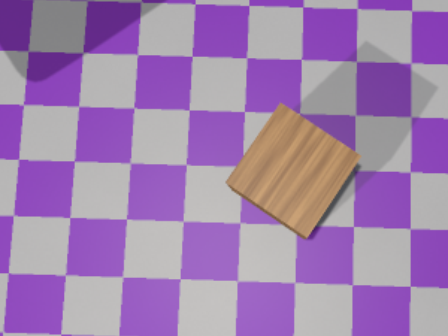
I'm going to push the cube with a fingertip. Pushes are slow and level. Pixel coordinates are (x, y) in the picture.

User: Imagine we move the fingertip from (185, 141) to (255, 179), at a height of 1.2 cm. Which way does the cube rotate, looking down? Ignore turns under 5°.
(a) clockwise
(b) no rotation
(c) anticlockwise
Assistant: c
